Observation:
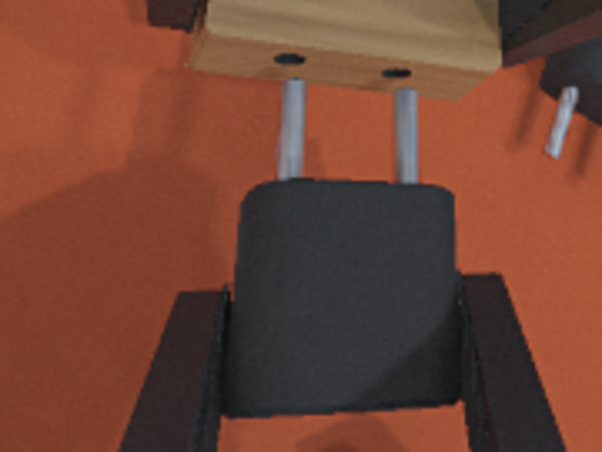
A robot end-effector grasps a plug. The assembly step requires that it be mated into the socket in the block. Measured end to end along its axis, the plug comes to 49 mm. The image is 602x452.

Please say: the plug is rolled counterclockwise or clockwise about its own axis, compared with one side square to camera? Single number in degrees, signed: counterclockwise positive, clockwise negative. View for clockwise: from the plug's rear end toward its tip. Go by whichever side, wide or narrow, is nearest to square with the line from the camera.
-13
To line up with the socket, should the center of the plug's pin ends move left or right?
left
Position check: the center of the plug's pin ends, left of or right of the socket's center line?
right
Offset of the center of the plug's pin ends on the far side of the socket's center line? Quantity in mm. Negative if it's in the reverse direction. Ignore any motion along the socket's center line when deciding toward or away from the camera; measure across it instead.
-1.7
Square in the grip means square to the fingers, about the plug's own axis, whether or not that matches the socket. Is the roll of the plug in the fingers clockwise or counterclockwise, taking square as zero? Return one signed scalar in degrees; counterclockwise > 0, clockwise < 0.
-14
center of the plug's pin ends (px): [351, 86]
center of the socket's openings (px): [344, 66]
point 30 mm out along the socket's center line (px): [336, 246]
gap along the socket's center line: 4.1 mm
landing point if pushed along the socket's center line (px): [352, 63]
